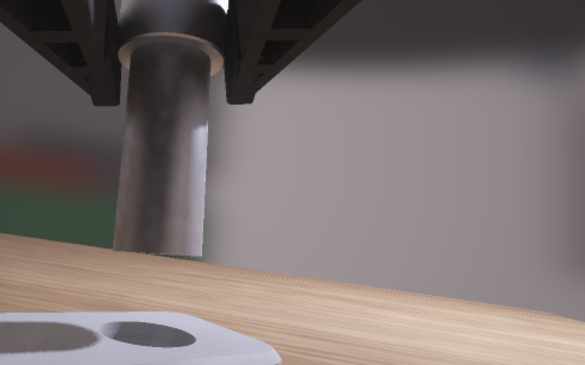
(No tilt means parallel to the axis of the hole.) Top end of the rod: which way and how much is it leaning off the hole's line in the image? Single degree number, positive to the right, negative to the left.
-4°
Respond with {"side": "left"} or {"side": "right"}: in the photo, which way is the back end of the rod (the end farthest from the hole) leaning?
{"side": "left"}
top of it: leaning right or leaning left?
left
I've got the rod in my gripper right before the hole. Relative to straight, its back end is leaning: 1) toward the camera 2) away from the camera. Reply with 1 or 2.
2
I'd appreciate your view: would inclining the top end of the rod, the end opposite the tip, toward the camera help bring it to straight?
Yes
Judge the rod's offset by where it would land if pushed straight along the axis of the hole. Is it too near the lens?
No
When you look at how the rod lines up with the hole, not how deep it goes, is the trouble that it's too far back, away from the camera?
Yes
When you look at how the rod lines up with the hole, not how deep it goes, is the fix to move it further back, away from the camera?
No
